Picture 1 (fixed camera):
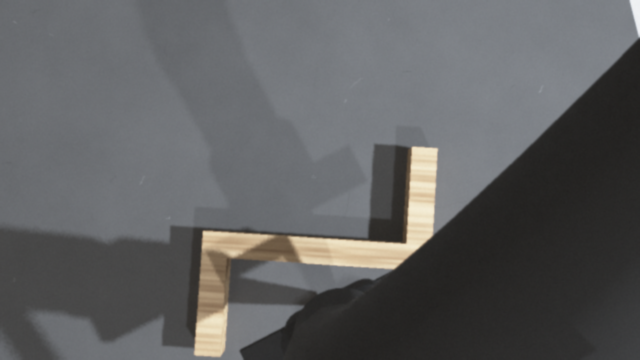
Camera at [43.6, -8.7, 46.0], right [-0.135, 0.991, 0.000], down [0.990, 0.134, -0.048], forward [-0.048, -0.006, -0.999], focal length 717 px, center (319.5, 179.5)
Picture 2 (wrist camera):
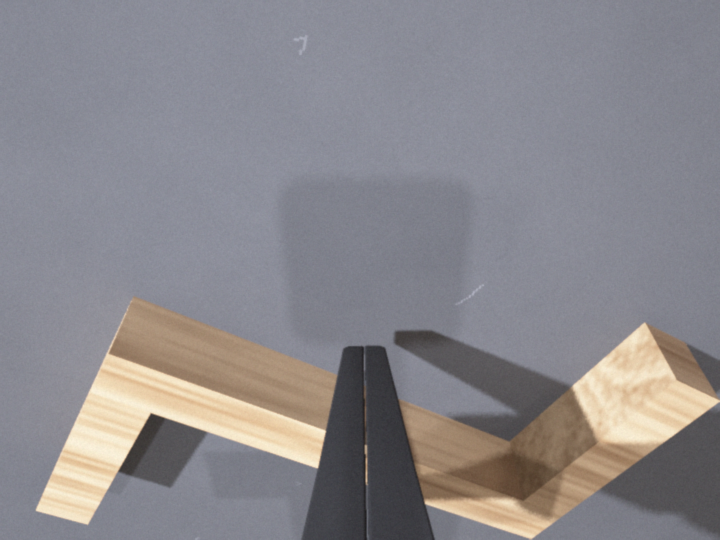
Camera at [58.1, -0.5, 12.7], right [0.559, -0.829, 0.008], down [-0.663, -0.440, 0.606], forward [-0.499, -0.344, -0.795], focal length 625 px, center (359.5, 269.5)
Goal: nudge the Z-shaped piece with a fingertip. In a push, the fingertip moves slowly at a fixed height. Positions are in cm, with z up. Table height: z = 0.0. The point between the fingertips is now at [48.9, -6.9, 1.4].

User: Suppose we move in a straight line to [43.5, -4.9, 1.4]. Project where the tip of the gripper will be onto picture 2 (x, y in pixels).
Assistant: [200, 437]

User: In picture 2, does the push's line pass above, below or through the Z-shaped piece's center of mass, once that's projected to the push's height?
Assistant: Above it

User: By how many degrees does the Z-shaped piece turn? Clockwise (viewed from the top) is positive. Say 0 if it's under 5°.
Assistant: -15

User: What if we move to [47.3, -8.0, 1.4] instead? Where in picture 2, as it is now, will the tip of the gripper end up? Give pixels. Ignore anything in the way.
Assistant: [363, 403]

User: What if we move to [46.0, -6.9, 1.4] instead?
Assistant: [304, 414]
